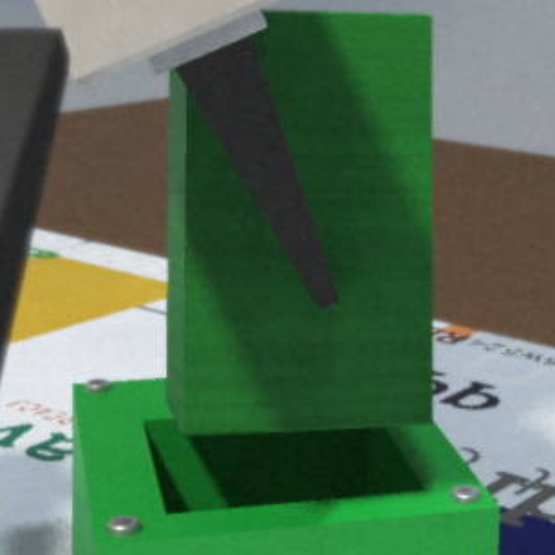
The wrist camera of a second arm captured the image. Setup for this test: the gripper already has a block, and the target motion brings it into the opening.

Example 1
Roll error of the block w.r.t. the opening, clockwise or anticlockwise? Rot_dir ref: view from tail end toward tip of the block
Clockwise
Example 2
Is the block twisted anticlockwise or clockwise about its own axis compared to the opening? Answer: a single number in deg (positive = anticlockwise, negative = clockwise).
-2.1
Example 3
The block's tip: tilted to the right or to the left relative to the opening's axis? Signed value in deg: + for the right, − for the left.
0.9
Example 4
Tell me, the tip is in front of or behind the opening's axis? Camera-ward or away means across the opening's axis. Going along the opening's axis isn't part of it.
In front
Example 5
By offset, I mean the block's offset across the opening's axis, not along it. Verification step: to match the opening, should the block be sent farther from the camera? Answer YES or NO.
YES
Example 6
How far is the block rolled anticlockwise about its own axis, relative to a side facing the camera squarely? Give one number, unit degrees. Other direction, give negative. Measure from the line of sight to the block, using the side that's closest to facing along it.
8.4
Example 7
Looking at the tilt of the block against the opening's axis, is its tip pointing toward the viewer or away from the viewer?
Toward
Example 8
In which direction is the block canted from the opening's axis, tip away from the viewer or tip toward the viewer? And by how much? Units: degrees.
12.3° toward
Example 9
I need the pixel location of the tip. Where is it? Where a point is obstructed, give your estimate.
(292, 414)
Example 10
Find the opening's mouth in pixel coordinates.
(277, 453)
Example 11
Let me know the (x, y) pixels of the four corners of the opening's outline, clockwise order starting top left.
(142, 420), (369, 404), (427, 490), (166, 514)
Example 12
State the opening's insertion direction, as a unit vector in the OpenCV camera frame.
[-0.04, 0.99, 0.13]
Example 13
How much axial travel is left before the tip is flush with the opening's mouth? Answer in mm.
9.4 mm
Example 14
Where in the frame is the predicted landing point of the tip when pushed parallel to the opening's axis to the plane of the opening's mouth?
(291, 456)
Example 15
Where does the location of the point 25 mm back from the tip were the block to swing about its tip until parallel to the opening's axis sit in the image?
(294, 298)
